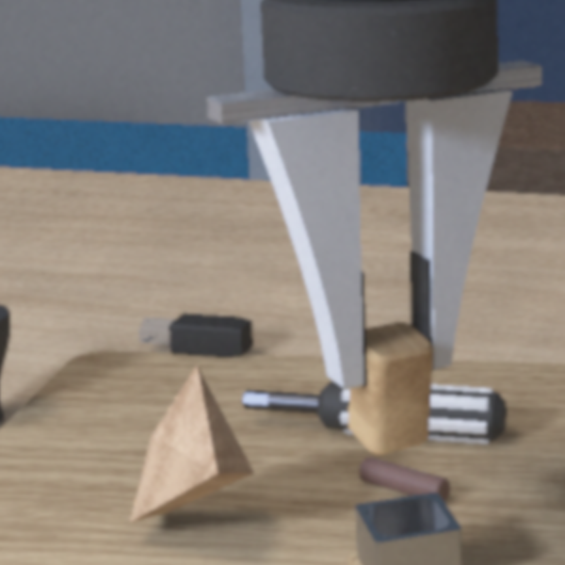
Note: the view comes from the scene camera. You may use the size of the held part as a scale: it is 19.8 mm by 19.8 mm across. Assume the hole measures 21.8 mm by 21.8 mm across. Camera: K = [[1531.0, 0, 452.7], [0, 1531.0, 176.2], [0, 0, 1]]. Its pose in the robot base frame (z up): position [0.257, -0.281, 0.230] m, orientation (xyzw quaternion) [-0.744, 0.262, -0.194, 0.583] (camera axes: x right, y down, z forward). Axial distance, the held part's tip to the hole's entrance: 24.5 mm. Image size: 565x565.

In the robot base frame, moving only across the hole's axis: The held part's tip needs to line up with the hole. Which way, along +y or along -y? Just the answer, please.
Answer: -y
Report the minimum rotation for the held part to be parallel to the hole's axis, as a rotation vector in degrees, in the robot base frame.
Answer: [-9, 1, 0]
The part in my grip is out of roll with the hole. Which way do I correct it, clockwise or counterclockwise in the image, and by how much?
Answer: Clockwise, by 12°.
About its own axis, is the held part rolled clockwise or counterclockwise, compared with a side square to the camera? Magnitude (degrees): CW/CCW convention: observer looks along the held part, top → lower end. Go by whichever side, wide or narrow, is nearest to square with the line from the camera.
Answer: 28° counterclockwise
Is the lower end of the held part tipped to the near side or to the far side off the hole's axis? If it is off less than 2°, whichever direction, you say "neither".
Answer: Far side
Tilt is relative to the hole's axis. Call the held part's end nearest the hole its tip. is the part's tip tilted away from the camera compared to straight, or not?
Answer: yes
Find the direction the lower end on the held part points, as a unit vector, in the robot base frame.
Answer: [0.03, 0.15, -0.99]
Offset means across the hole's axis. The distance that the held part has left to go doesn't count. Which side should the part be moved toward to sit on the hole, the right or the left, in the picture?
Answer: right
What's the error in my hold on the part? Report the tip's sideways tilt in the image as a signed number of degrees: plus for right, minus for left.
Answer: -4°
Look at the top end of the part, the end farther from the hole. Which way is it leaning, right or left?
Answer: Right
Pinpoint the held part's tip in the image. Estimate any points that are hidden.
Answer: [388, 435]
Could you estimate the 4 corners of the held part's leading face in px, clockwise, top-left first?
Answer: [349, 427], [400, 415], [427, 442], [374, 455]
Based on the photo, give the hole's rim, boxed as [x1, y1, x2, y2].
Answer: [363, 496, 452, 538]
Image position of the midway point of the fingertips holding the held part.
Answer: [390, 374]
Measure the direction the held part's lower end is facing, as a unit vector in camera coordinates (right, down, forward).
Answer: [-0.05, 0.93, 0.37]
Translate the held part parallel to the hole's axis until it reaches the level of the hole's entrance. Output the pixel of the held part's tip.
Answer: [390, 510]
